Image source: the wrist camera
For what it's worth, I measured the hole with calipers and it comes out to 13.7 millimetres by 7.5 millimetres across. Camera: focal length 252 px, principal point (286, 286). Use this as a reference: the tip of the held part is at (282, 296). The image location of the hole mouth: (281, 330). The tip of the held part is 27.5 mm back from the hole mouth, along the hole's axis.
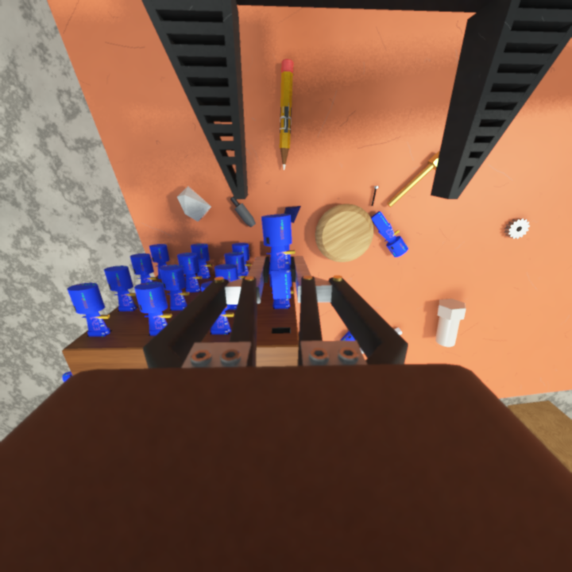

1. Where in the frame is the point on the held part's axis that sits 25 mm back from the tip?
(279, 263)

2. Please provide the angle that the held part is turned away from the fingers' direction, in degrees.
90

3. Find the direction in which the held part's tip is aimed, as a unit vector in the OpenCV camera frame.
[0.06, 0.91, 0.40]

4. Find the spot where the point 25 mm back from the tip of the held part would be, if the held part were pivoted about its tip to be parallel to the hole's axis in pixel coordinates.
(281, 263)

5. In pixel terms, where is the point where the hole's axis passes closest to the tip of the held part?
(280, 297)

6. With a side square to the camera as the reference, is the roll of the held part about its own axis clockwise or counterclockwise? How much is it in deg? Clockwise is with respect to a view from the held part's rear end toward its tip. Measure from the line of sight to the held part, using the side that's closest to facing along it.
2° clockwise

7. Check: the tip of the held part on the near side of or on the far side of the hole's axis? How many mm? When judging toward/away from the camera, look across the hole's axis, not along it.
1.1 mm to the far side

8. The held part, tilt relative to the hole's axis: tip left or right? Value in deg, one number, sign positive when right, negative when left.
3

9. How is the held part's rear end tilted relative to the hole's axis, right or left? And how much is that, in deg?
3° left
